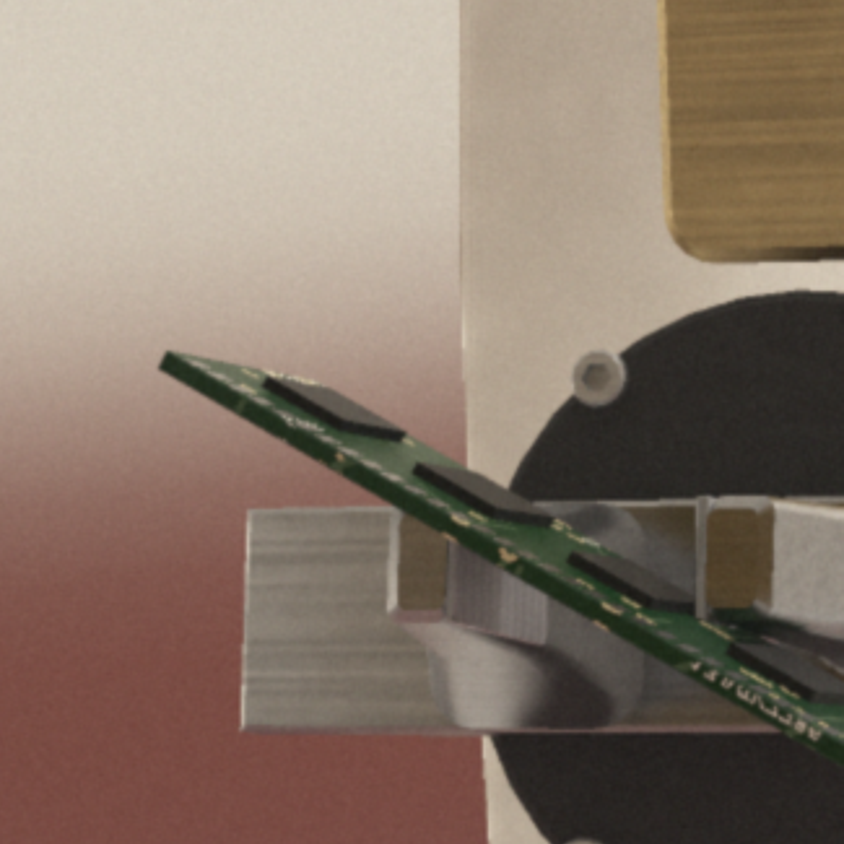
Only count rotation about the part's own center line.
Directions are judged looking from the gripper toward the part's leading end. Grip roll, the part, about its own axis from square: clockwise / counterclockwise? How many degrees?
counterclockwise, 30°
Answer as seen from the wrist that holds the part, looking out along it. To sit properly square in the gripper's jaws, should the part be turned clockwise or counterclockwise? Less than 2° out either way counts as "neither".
clockwise
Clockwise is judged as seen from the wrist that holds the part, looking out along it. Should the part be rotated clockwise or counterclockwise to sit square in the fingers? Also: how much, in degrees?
clockwise, 30°
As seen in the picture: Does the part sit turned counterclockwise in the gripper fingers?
no
